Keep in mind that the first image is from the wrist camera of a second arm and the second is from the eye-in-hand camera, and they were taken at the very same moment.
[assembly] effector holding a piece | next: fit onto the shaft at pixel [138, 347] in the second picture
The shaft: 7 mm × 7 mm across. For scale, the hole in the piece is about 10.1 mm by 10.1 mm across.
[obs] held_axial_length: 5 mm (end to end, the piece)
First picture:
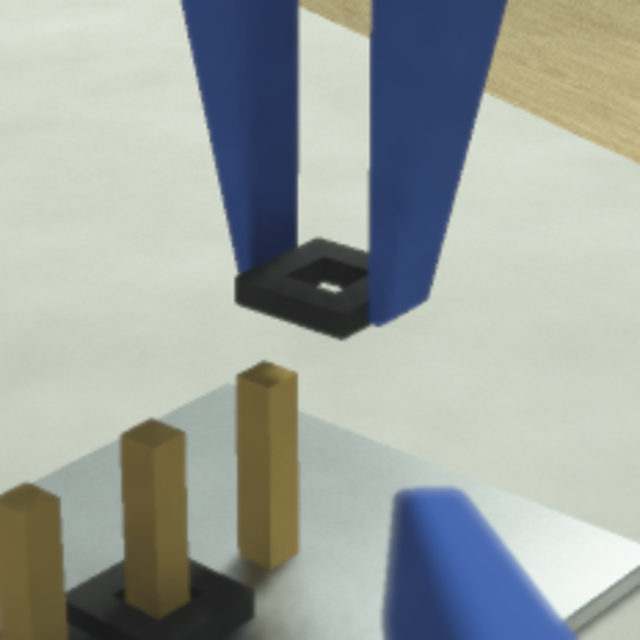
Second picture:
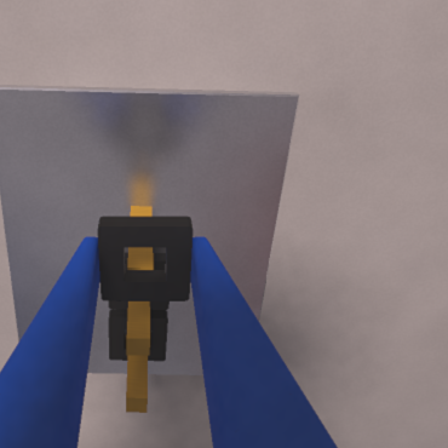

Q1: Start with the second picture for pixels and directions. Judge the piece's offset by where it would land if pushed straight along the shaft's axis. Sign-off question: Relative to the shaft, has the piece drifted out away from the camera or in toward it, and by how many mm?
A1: In toward the camera, 40.1 mm

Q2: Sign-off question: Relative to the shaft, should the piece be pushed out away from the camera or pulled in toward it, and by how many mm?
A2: Out away from the camera, 40.1 mm

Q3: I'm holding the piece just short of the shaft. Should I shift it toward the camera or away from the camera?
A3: I should shift it away from the camera.

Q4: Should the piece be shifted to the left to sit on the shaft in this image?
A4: Yes

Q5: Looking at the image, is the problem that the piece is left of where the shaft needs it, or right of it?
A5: It's right of it.

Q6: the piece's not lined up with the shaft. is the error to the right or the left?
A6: to the right
